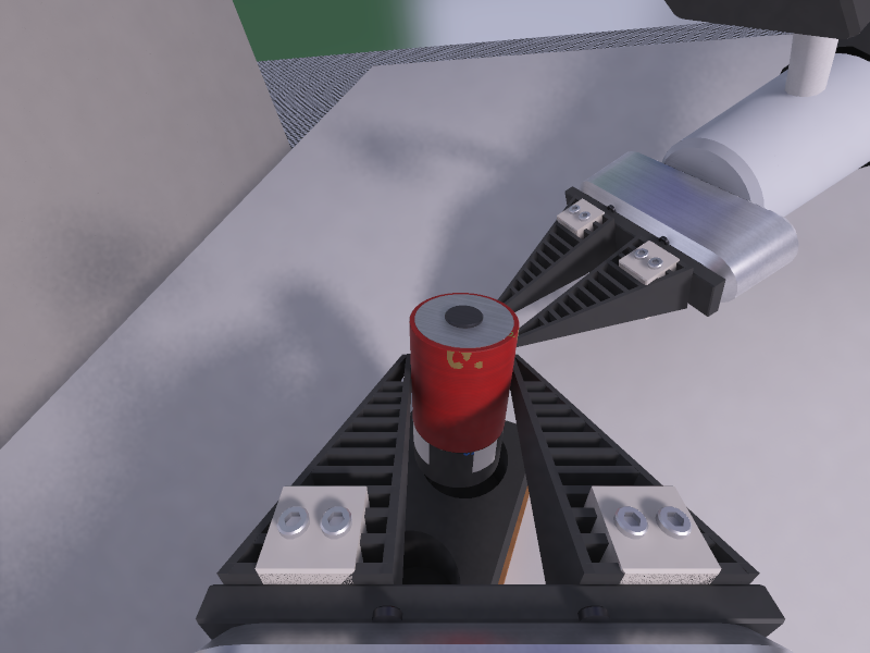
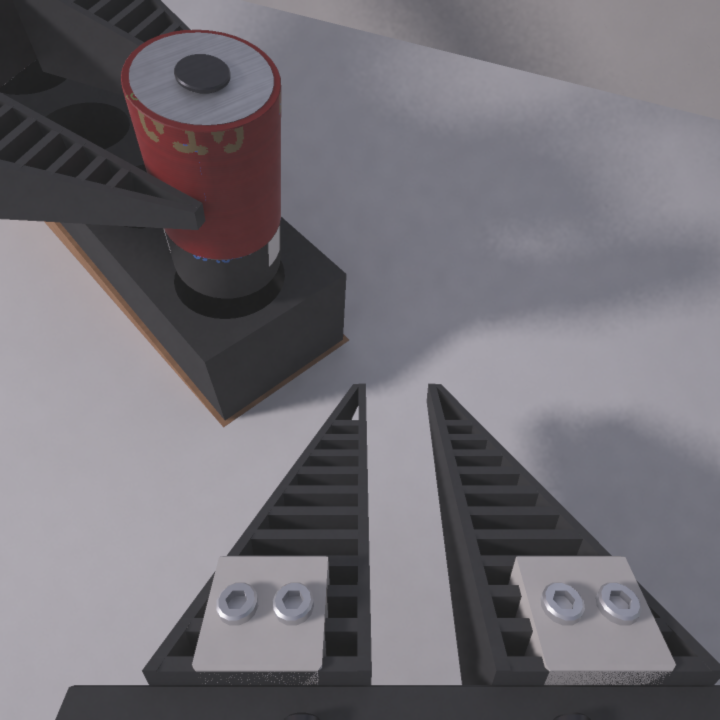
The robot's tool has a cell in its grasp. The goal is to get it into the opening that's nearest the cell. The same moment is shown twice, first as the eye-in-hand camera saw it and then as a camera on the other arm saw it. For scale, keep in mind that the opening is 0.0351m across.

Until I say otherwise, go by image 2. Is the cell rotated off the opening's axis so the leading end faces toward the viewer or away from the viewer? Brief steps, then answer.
Leading end at (228,255)
50 mm back along its center line: (209,120)
If it were straight, that would be at (195,103)
The difference has a component of 16.2 px toward the viewer
At about 2.48 px/mm, that's 16.2 / 2.48 = 6.5 mm
Its back end leans asin(6.5 / 50) = 7° that way, so its leading end points away from the viewer
=> away
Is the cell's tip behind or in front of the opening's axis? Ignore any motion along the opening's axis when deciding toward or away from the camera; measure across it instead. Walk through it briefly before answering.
Image 2: leading end at (228,255), opening at (230,276)
Image 1: leading end at (456,450), opening at (463,456)
Let g be the gap along the axis, d the offset away from image 2's camera, and s the offset to the right in image 2
s ≈ 0.7 mm
In image 2 it looks 6.4 mm out along the axis: 0.68 g + 0.73 d = 6.4
In image 1 it looks 2.1 mm out along the axis: 0.52 g - 0.56 d + 0.64 s = 2.1
Solving: g = 6.3 mm, d = 2.9 mm
=> behind
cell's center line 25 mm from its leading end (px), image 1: (459,404)
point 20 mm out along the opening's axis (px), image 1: (462,426)
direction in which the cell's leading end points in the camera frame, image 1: [0.00, 0.82, 0.57]
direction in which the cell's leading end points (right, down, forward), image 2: [-0.14, 0.45, 0.88]
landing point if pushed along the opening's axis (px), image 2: (230,269)
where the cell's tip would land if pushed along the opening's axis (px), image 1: (457,459)
